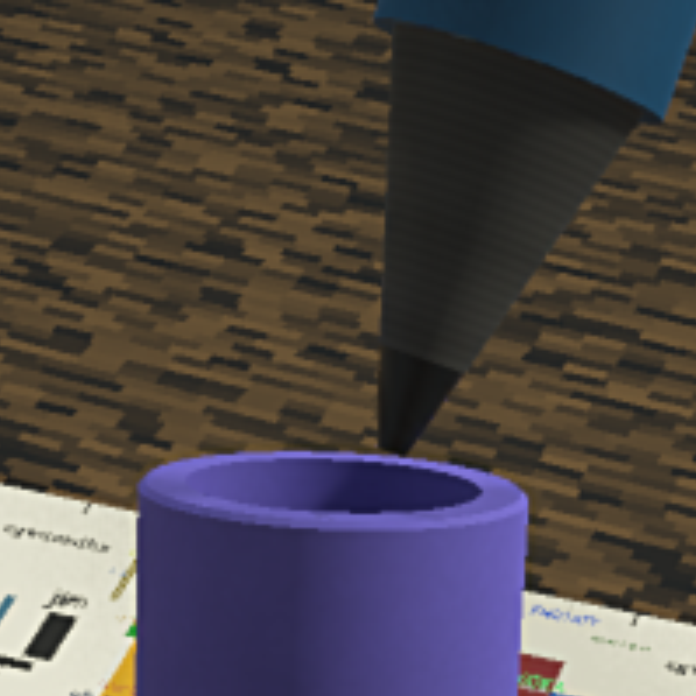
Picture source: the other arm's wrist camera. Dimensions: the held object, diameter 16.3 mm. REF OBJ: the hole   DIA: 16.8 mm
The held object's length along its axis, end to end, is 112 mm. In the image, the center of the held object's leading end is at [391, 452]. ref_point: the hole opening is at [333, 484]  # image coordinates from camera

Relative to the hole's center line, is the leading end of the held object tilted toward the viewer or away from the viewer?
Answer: toward
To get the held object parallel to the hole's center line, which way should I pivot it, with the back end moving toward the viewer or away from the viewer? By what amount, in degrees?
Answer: toward, 8 degrees
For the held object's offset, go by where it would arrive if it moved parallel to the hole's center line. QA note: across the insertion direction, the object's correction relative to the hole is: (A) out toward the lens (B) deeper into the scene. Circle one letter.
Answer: B
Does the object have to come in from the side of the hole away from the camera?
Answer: No
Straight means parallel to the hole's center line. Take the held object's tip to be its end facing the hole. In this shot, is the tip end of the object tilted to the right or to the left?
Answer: It's tilted to the left.
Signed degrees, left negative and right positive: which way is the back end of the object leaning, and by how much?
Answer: +16°
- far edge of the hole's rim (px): [336, 459]
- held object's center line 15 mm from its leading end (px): [481, 182]
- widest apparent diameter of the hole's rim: 296 px
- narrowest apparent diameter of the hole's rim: 54 px
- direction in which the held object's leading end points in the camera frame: [-0.32, 0.93, 0.16]
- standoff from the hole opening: 3 mm
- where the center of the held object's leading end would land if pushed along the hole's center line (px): [388, 509]
